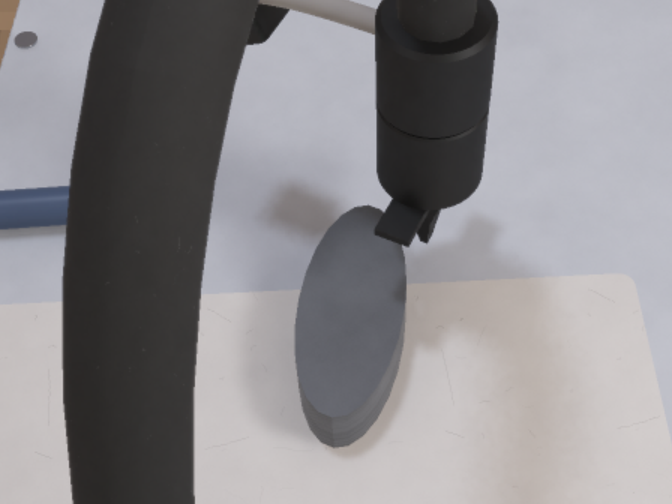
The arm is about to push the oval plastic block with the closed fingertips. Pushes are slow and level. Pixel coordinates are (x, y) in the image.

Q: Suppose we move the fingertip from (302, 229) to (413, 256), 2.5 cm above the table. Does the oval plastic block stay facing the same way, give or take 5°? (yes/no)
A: no
